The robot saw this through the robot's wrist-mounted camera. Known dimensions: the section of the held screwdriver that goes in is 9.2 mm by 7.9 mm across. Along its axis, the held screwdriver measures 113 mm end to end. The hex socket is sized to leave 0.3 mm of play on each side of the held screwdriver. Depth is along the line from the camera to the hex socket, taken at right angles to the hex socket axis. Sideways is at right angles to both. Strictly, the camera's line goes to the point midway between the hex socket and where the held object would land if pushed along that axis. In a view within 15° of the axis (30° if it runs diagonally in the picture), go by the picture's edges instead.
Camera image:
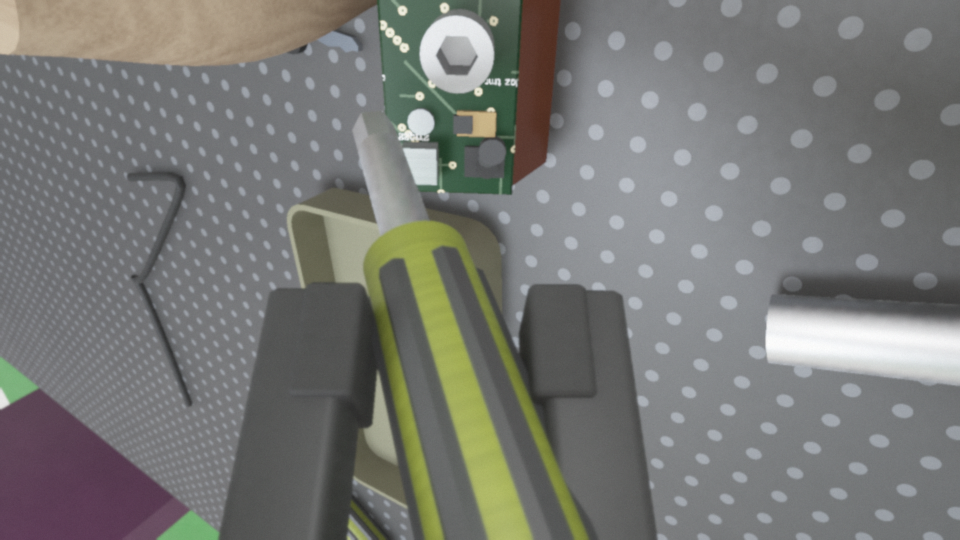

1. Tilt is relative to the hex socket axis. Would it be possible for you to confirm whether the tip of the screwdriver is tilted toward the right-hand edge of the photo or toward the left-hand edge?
It is tilted toward the left-hand edge.
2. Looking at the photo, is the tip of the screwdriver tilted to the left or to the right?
To the left.
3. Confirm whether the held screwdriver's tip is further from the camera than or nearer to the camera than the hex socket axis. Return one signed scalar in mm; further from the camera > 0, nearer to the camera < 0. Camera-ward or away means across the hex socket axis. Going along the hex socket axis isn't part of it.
20.0
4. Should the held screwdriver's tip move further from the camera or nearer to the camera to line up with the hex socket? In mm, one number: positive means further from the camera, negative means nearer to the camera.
-20.0
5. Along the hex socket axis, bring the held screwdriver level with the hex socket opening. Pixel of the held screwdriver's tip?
(383, 109)
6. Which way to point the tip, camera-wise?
Away from the camera.
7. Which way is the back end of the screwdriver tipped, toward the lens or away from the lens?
Away from the lens
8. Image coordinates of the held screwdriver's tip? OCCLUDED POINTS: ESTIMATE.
(372, 126)
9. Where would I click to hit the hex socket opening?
(456, 55)
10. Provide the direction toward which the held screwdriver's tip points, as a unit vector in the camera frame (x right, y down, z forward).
[-0.30, -0.69, 0.66]
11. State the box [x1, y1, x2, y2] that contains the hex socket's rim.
[436, 35, 477, 75]
